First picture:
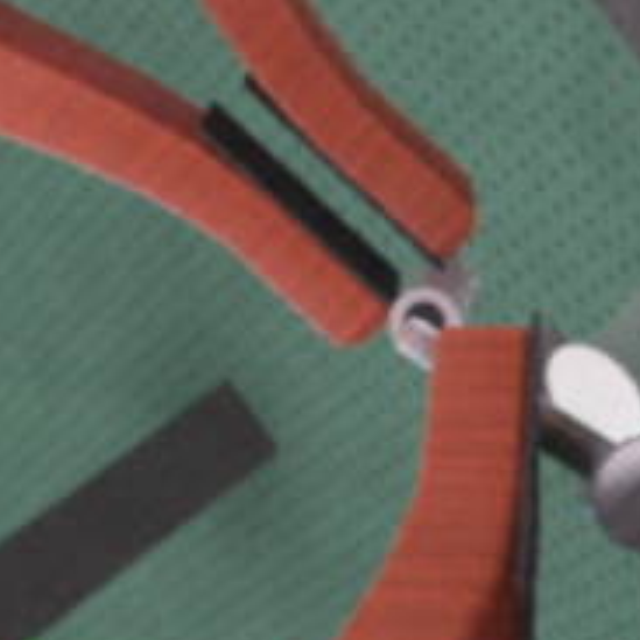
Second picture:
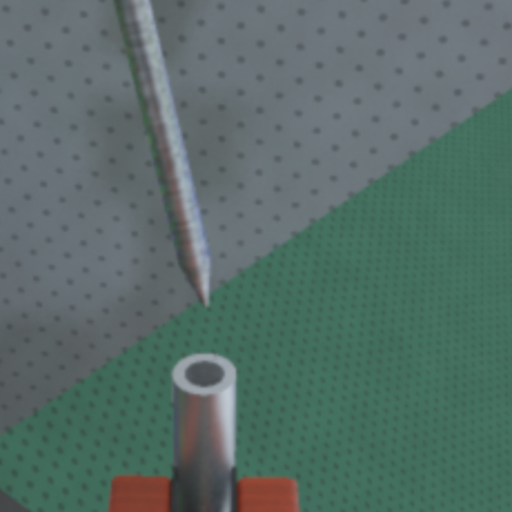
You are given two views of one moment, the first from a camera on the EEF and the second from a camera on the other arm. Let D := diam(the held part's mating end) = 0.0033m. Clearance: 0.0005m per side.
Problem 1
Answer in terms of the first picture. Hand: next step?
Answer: Tilt the held part's tail end 18° to the left, pivoting on its leading end. Move the held part 1.4 mm to the right and 1.1 mm toward the bottom of the picture. Then slide it straight in.
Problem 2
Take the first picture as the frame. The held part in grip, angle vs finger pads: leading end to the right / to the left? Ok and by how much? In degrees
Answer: left, 18°
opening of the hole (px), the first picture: (424, 322)
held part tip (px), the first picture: (400, 328)
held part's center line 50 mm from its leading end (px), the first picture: (566, 439)
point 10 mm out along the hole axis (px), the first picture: (415, 340)
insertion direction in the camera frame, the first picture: [0.01, 0.01, 1.00]
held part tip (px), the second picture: (205, 305)
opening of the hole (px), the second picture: (204, 373)
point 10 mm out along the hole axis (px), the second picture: (204, 296)
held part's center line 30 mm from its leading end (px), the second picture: (134, 13)
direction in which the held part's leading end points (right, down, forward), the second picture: [0.21, 0.92, 0.33]
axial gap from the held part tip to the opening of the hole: 10.2 mm
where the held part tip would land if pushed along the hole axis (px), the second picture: (205, 384)
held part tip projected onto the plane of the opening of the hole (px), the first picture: (410, 311)
